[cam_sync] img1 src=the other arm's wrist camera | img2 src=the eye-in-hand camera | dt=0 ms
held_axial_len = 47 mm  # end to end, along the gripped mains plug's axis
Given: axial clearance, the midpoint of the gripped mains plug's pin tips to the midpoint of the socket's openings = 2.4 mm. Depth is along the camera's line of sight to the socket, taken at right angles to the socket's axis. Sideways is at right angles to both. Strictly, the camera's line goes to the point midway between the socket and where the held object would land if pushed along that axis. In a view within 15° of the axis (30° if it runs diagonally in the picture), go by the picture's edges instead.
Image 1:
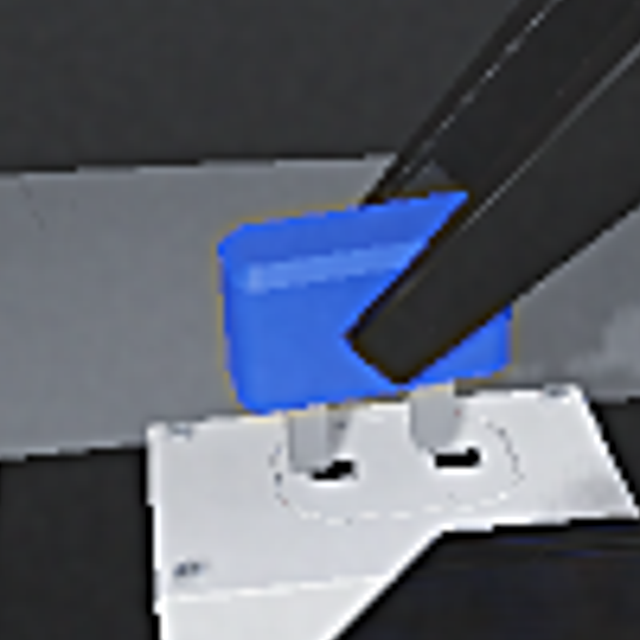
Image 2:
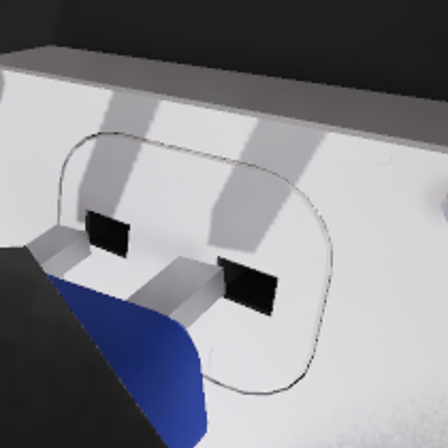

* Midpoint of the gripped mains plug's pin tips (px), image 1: (370, 455)
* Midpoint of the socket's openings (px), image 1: (395, 464)
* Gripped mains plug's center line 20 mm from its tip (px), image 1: (368, 363)
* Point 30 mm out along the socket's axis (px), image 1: (389, 308)
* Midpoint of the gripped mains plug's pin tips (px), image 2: (134, 253)
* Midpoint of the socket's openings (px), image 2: (169, 257)
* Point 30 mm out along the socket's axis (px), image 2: (29, 334)
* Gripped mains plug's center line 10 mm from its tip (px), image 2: (91, 286)
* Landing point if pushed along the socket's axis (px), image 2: (143, 248)
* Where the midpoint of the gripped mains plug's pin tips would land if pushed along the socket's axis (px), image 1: (371, 467)

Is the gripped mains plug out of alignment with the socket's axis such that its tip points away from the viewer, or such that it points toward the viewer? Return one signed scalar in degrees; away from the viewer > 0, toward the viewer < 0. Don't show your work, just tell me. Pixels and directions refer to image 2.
-7.4

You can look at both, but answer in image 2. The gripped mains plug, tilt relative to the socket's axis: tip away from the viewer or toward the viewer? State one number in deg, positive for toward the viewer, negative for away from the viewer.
7.4

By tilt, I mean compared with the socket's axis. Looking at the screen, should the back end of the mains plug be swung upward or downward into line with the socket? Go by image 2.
upward

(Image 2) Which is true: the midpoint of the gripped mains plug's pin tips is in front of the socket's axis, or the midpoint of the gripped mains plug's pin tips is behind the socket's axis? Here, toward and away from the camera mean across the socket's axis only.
Behind

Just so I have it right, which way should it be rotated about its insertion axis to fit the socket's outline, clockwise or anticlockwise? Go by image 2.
Clockwise

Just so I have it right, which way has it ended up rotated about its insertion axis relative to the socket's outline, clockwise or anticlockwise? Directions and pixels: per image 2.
Anticlockwise

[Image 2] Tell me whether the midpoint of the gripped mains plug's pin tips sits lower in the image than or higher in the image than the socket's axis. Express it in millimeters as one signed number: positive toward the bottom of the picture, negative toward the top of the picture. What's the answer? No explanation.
-2.9

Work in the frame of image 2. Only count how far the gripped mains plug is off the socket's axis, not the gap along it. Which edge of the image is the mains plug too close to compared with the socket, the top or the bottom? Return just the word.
top
